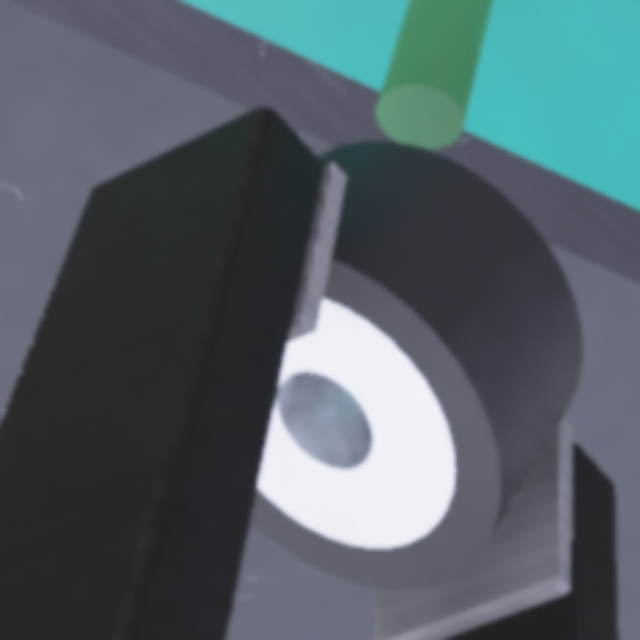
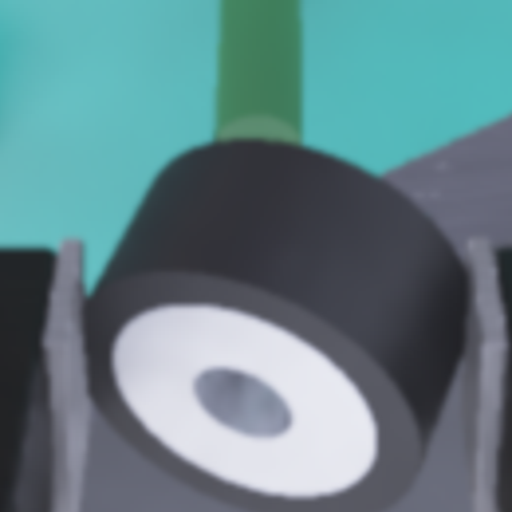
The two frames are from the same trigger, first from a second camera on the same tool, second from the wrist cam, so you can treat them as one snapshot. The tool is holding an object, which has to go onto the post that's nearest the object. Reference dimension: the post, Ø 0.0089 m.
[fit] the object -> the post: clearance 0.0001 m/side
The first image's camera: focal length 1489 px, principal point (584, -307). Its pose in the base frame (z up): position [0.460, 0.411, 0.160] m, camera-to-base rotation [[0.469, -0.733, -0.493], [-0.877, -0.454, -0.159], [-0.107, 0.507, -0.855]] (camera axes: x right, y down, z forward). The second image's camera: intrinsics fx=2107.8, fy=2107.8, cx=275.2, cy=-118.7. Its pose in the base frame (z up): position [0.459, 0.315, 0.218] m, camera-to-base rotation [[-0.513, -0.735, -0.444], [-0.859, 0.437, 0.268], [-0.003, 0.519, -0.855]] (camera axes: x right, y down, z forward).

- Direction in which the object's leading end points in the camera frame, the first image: [0.40, -0.26, 0.88]
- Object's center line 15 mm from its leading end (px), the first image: (334, 408)
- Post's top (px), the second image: (258, 152)
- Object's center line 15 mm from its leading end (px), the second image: (248, 390)
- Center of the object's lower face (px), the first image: (425, 294)
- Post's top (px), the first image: (420, 117)
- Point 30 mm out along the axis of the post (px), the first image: (346, 391)
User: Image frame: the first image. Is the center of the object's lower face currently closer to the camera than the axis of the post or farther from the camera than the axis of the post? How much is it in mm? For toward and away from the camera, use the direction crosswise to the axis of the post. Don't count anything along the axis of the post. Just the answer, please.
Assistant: Farther, 2 mm
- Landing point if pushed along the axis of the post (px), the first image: (461, 142)
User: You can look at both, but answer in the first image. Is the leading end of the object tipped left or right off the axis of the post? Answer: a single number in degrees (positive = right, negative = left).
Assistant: +20
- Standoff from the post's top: 18 mm
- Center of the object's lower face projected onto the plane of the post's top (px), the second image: (306, 137)
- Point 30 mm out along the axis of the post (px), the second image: (254, 372)
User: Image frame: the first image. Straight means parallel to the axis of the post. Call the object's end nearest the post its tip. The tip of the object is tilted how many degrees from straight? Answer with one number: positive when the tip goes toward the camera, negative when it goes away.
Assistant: -9°
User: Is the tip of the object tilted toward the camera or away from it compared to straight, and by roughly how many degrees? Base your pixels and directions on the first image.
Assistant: Away from the camera, 9°
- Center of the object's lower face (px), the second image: (308, 260)
